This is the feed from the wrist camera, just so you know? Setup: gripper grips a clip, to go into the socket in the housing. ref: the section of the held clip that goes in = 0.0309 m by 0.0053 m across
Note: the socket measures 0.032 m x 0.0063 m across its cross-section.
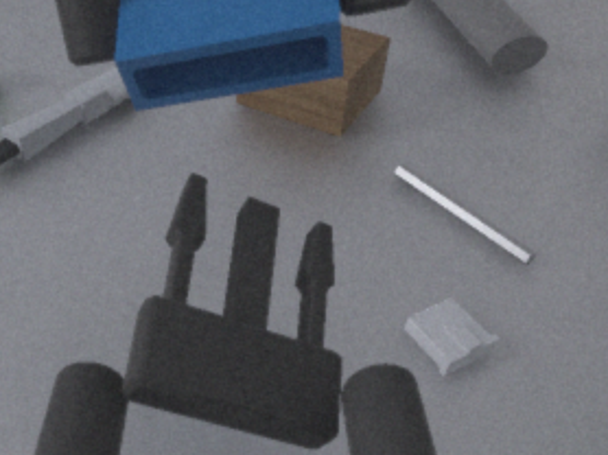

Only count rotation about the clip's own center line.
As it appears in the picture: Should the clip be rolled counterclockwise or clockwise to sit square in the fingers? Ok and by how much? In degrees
Counterclockwise, 23°
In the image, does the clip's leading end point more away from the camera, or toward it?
Away
